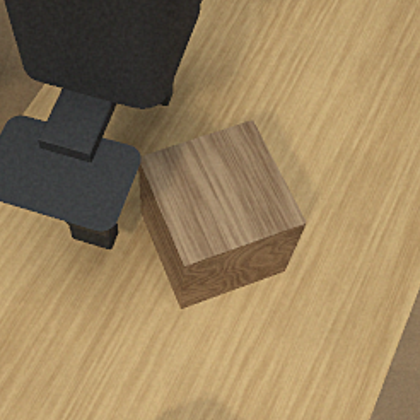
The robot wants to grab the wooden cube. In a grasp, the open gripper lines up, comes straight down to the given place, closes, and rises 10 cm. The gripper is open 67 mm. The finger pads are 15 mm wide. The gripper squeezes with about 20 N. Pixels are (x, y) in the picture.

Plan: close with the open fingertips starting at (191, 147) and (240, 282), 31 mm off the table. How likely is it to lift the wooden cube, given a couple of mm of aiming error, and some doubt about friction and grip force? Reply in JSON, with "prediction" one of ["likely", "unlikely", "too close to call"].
{"prediction": "likely"}
